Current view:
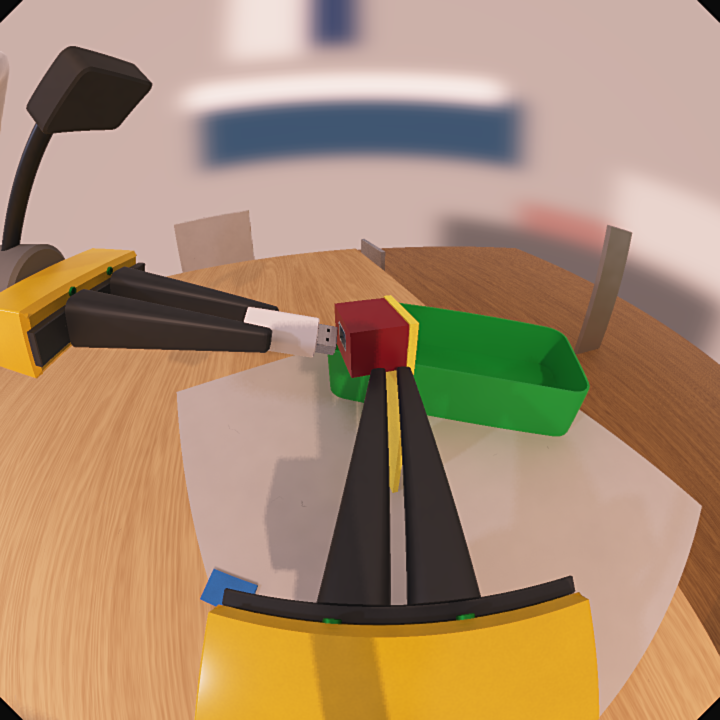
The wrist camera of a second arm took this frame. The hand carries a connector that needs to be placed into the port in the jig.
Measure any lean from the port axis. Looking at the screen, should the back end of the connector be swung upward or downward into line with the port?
downward

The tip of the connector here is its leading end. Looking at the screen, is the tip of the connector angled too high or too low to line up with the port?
Too low

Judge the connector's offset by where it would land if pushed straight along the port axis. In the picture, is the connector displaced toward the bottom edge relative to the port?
Yes

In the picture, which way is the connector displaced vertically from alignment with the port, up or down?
Down
